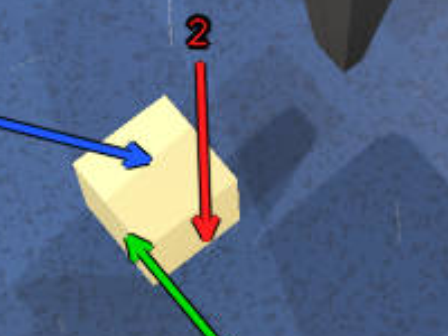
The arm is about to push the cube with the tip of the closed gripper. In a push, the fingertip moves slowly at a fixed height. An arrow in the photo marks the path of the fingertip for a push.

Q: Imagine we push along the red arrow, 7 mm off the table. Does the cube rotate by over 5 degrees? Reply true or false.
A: true
